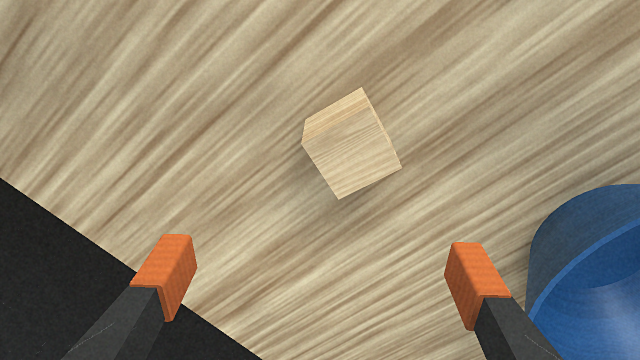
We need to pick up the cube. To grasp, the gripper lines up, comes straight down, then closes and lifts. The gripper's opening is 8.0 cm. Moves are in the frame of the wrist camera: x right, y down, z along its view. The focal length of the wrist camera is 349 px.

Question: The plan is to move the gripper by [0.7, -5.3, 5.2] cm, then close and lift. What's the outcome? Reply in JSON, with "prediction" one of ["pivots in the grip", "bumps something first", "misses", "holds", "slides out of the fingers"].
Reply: {"prediction": "slides out of the fingers"}

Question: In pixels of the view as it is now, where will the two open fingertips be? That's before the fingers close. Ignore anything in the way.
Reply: [250, 115] and [421, 119]

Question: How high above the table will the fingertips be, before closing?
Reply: 2.2 cm

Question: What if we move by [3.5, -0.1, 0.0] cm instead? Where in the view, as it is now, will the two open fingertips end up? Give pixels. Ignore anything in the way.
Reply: [305, 247] and [558, 255]

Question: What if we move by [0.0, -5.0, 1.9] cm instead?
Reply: [213, 107] and [428, 112]

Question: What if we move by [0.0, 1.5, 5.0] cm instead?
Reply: [233, 262] and [407, 267]

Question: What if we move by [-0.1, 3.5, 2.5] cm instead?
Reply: [215, 327] and [421, 334]

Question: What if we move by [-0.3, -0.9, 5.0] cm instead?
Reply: [227, 210] and [400, 215]

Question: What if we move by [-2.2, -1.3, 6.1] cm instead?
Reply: [195, 200] and [357, 204]
